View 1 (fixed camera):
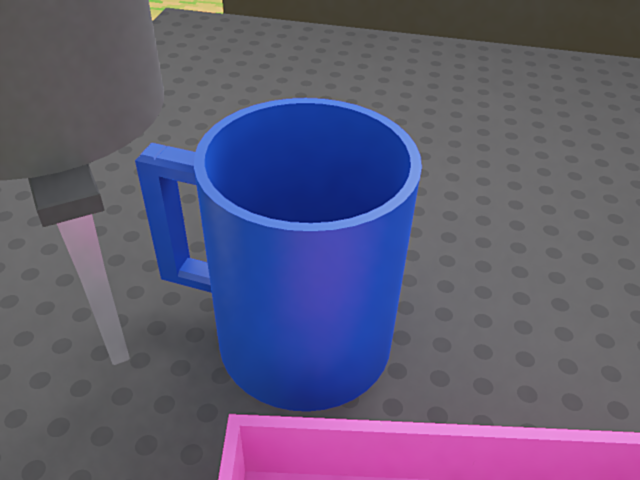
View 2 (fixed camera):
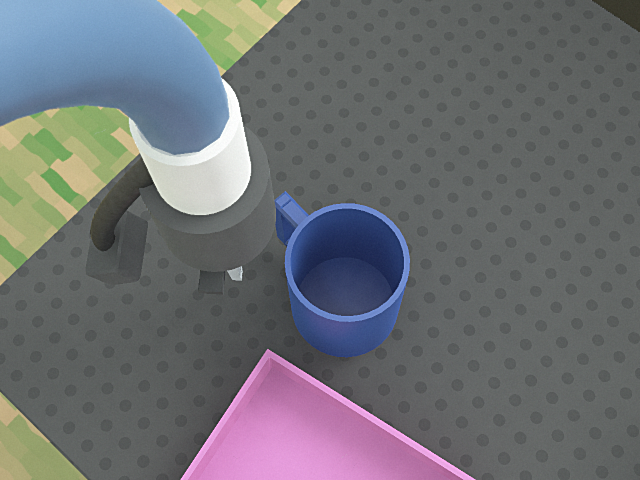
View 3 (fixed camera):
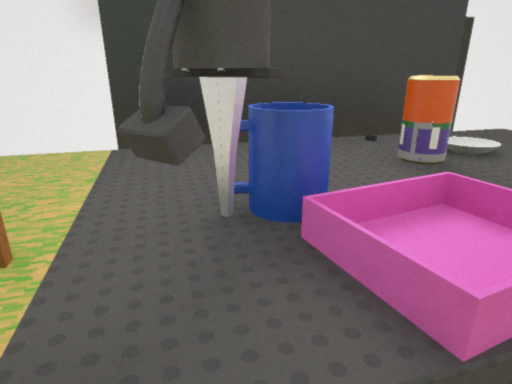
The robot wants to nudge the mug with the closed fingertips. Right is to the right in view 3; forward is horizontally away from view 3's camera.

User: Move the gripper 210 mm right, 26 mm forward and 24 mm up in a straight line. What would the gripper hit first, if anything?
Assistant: The mug
